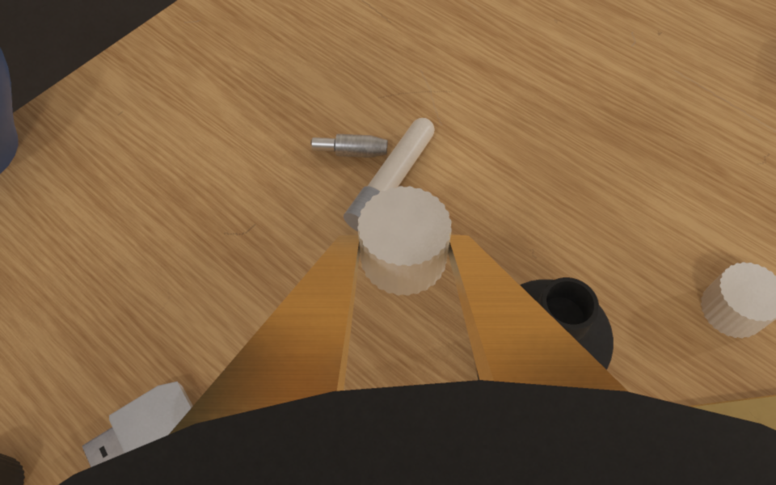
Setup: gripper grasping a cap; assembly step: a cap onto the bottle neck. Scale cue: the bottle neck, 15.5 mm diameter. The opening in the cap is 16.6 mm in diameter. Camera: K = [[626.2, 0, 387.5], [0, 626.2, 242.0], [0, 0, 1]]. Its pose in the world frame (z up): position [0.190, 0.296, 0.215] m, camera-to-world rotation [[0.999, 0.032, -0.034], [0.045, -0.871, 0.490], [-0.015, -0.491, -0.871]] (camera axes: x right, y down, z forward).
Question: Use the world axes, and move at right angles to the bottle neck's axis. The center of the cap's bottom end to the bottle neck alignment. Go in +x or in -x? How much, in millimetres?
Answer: +x, 45 mm

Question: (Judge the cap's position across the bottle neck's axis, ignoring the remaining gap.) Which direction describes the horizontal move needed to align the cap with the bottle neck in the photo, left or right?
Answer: Right

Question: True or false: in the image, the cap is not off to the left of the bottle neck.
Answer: False

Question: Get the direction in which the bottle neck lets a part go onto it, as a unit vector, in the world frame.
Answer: [0.00, 0.00, -1.00]

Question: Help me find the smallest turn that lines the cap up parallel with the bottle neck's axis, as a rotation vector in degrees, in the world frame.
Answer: [1, -1, 0]

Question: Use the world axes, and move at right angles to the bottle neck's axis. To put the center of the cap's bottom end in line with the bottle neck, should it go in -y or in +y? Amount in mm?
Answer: -y, 7 mm

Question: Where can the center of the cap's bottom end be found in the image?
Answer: [403, 256]

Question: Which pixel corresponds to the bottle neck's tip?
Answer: [570, 302]

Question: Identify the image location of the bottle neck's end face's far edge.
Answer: [575, 277]

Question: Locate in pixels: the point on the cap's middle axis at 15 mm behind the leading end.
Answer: [404, 226]

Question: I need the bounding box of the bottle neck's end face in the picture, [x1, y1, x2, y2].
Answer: [541, 276, 599, 329]

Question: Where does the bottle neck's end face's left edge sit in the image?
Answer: [541, 294]

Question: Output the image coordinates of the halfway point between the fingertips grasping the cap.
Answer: [403, 241]

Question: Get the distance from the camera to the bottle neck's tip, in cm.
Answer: 17.6 cm

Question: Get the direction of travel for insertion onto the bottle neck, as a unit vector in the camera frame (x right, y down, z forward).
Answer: [0.01, 0.49, 0.87]

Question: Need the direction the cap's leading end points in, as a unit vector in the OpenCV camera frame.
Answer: [0.00, 0.50, 0.86]

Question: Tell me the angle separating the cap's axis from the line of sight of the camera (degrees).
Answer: 29 deg

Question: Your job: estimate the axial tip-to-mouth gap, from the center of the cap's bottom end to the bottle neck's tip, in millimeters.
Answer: 10 mm

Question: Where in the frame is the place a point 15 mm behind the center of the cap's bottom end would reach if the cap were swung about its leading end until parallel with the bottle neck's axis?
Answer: [403, 227]

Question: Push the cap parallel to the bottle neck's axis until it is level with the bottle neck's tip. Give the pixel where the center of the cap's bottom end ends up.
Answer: [403, 274]
